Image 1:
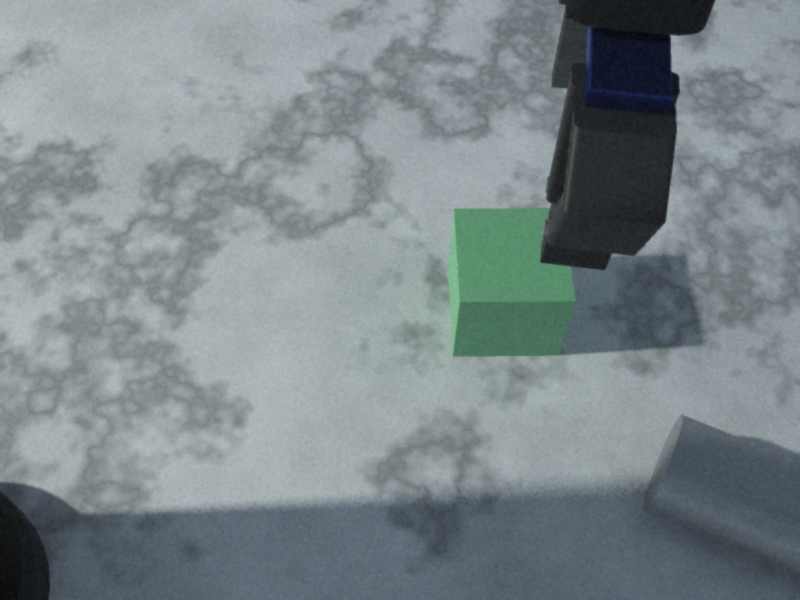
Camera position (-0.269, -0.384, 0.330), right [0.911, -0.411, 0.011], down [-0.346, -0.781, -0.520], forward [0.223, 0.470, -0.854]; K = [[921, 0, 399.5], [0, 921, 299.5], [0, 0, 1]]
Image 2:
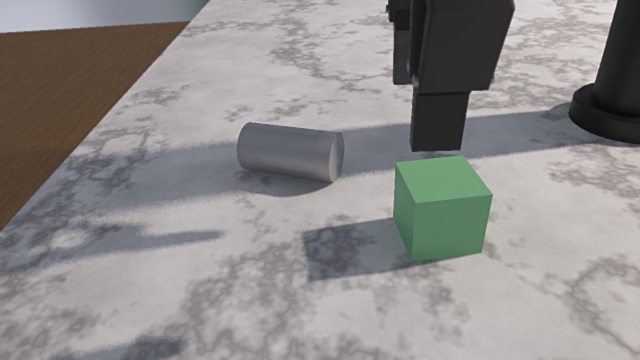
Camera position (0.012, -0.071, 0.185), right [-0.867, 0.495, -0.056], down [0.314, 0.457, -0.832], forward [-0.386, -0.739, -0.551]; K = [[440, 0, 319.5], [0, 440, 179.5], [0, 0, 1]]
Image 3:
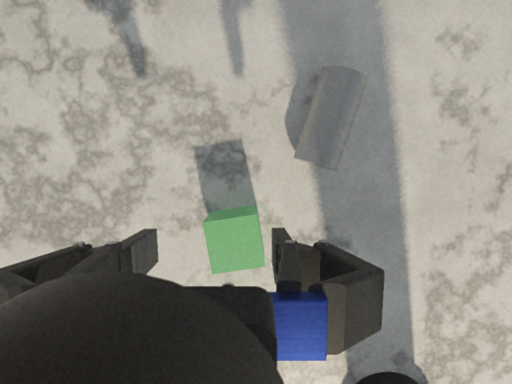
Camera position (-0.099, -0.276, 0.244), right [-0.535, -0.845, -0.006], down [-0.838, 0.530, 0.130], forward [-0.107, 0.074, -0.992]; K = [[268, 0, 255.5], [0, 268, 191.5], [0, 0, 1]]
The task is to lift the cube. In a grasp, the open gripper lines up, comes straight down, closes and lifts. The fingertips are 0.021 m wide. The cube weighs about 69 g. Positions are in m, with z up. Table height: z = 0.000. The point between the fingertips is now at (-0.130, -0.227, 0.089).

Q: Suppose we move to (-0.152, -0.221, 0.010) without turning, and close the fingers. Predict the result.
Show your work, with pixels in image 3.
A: Open fingertips: (199, 239) and (275, 239)
Their height above the table: 0.010 m
Way in: clear.
The fingers overlap it by 0.032 m from their tips.
Width at the pads: 0.045 m
Once gripped, the pads press on it about 5° from head-on.
Weight: about 69 g
Center of mass: (236, 236), 0.006 m horizontally from the middle of where it's gripped
The pads can hold that.
Answer: It's held firmly, and lifts cleanly.

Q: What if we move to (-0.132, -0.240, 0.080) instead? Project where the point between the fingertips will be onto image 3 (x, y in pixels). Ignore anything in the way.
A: (236, 231)

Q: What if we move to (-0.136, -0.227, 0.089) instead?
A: (220, 253)

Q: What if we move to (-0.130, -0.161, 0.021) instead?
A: (164, 257)

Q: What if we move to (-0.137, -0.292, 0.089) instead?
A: (314, 196)

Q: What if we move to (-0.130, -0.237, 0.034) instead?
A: (236, 215)

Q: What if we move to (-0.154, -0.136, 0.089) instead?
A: (116, 348)

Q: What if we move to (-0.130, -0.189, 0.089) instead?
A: (162, 276)

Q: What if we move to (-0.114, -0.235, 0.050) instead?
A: (221, 203)
